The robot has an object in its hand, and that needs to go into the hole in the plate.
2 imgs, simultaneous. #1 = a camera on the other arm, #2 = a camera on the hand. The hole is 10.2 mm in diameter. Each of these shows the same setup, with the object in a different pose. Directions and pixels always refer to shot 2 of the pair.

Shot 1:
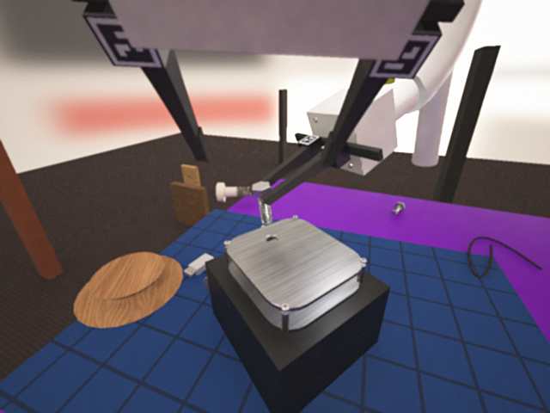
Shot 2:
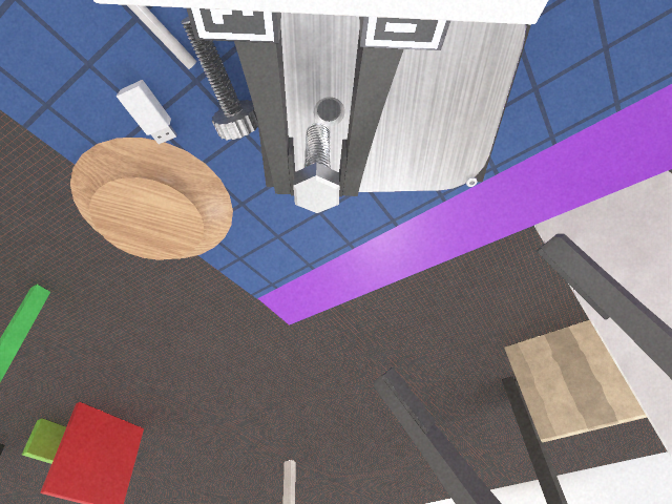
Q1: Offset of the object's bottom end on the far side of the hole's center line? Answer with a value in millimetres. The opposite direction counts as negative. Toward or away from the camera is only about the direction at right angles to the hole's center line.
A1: 0.7

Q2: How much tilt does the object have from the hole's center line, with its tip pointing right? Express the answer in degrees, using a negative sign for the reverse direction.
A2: 3

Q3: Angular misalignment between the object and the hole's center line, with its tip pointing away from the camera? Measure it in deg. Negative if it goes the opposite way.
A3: -7

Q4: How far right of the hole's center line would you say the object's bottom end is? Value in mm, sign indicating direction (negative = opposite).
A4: -5.2
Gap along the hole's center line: 15.5 mm

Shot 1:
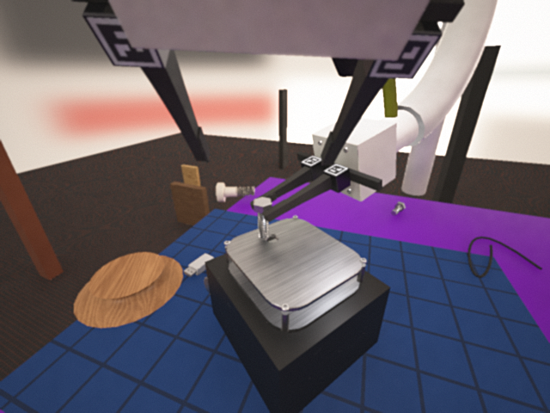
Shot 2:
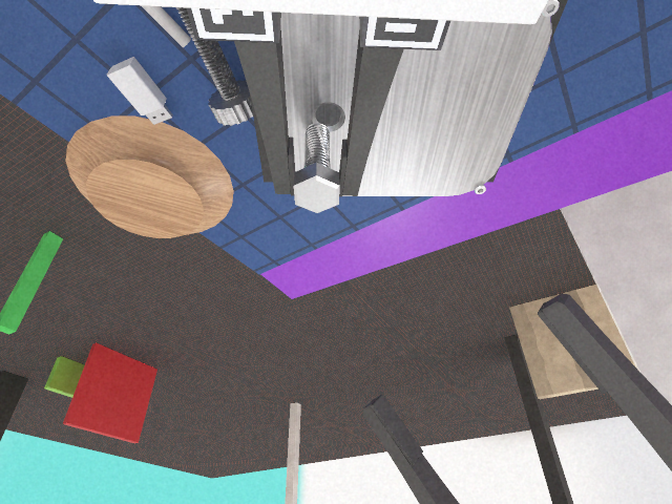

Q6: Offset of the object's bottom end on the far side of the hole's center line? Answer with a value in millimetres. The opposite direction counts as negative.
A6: 6.0

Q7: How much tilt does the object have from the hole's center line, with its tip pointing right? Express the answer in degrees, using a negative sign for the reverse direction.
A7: 0

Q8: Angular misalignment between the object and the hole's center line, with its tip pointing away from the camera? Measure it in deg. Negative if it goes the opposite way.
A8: 0

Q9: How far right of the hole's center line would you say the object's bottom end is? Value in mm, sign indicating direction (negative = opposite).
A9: -4.2
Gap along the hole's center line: 1.5 mm

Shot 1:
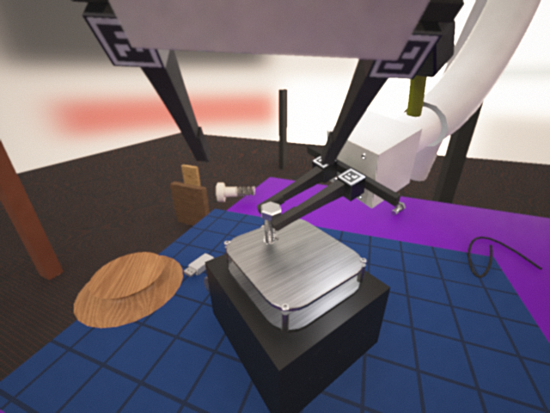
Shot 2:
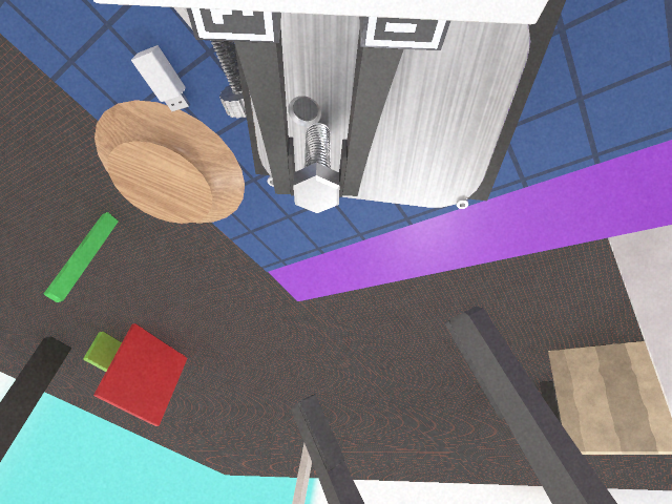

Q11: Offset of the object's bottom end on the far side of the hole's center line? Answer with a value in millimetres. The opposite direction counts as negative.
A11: 4.6

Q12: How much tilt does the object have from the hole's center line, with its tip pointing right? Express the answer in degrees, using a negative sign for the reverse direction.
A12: -10

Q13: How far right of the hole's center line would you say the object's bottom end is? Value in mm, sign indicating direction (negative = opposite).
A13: 7.7
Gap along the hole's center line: 3.2 mm

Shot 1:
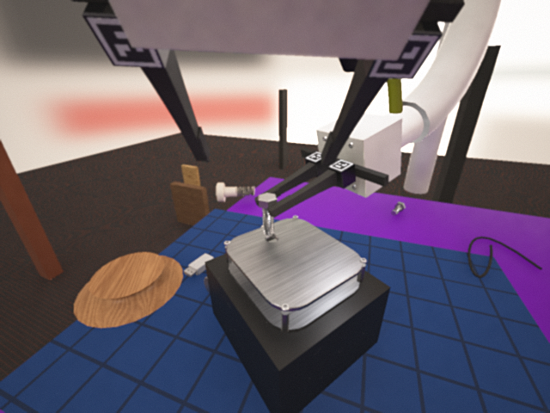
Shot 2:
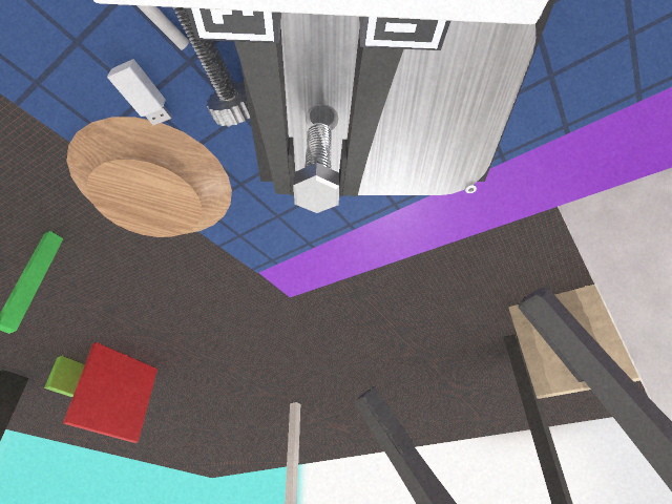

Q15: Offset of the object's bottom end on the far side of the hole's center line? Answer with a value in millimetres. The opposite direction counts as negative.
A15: 2.6

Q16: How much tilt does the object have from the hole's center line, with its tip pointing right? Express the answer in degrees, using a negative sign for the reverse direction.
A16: 1

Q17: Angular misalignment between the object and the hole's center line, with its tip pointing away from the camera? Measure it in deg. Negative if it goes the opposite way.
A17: 0

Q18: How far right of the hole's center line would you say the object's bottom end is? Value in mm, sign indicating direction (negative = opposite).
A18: -0.9
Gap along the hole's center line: 5.7 mm

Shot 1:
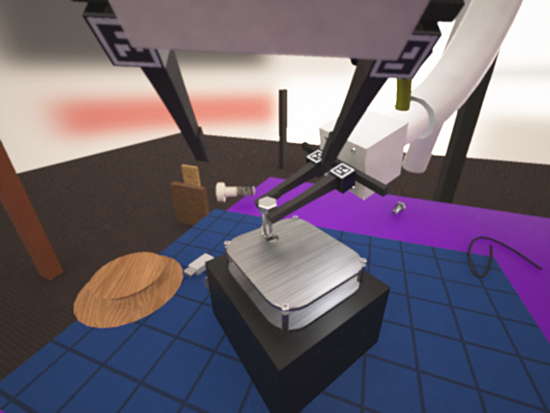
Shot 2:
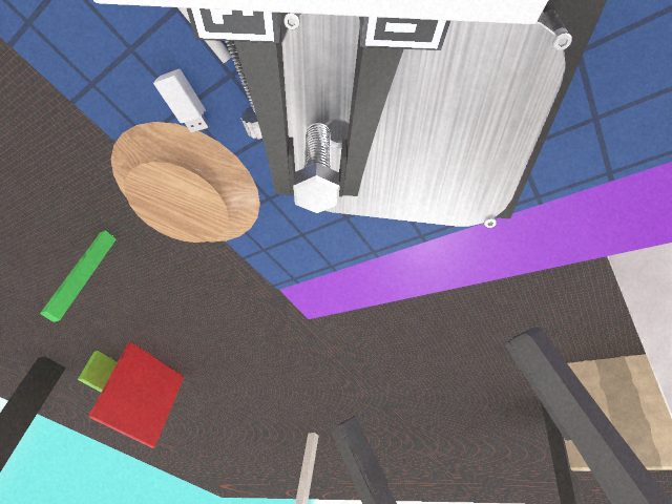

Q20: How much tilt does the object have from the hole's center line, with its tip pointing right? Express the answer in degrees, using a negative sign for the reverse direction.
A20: -10

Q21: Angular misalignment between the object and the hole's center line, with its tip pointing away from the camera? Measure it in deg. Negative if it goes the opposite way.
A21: -2

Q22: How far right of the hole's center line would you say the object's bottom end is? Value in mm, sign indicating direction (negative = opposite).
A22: -7.8
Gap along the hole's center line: 0.9 mm
